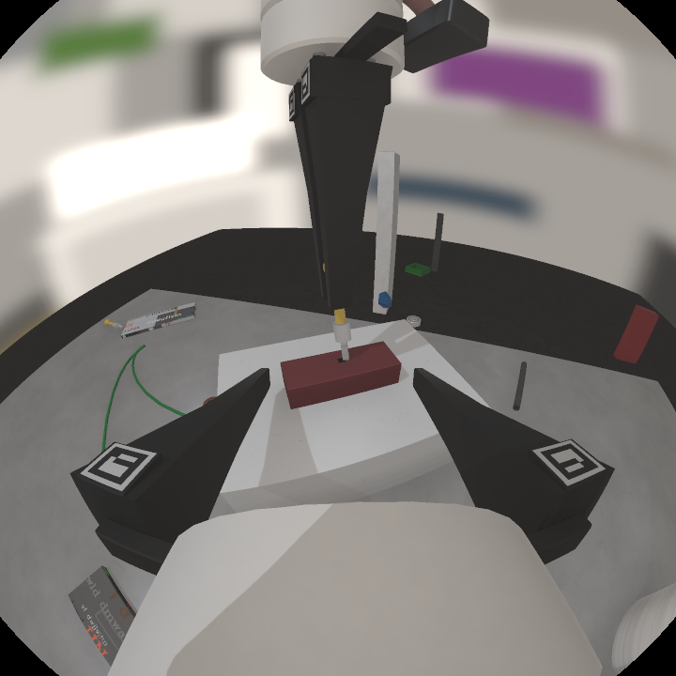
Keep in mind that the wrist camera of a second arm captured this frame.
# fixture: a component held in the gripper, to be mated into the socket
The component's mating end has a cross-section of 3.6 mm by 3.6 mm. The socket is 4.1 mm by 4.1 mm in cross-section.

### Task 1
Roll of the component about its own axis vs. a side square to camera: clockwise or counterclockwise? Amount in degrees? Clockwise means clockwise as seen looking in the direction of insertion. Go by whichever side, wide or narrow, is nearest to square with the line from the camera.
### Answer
Unclear from this view: somewhere between 39° clockwise and 23° counterclockwise. I'd look again from closer, or from another side.
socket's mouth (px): [341, 360]
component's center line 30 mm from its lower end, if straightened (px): [346, 314]

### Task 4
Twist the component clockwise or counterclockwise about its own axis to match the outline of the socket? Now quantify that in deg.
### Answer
Unclear from this view: somewhere between 6° counterclockwise and 67° counterclockwise. A closer look or another angle would help.

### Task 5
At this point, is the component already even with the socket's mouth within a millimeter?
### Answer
yes
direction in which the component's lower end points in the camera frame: [0.13, 0.87, 0.48]

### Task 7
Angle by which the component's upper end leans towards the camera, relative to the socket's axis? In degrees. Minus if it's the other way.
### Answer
-5
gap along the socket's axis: 0 mm
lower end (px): [346, 358]
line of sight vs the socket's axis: 51°
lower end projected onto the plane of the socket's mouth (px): [346, 359]

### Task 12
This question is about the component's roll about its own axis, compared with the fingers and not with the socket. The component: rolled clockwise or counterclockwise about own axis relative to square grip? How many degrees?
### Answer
Hard to tell from this view: somewhere between 31° clockwise and 31° counterclockwise. I'd look again from closer, or from another side.
